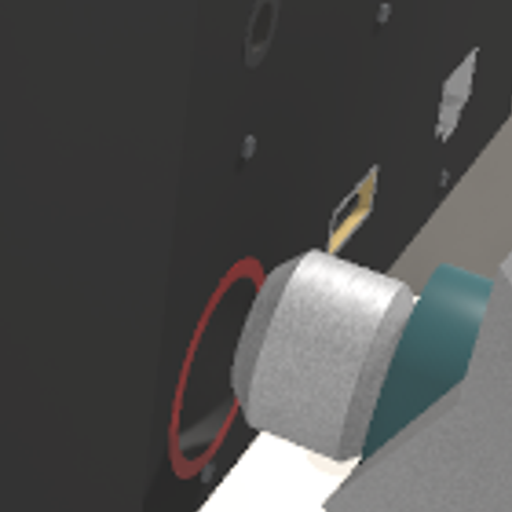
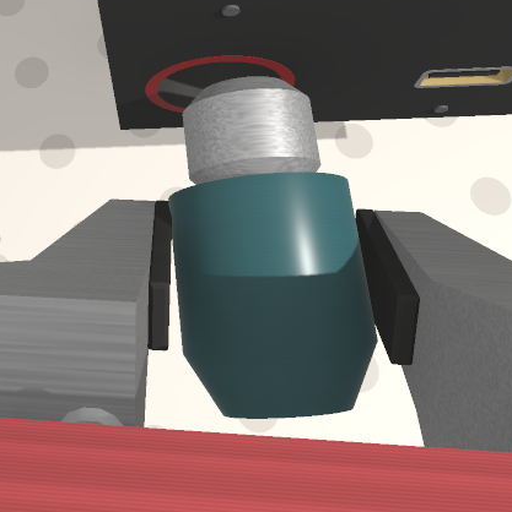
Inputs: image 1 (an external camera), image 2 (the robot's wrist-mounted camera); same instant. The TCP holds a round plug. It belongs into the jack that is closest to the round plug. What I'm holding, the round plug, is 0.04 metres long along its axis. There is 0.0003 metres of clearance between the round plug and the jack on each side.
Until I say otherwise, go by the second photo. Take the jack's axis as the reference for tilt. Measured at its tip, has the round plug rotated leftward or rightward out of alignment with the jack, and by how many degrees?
Leftward, 2°
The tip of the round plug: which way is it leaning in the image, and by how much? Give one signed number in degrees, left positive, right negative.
2°
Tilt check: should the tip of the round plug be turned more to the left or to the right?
right
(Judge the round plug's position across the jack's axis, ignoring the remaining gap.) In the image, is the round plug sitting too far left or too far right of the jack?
Right
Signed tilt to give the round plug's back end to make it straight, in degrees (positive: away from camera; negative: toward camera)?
-5°
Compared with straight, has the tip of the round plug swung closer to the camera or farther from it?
closer
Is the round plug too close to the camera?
Yes.
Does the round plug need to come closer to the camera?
No.
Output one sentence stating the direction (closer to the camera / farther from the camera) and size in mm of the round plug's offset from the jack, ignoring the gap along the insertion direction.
The round plug is 3 mm closer to the camera.
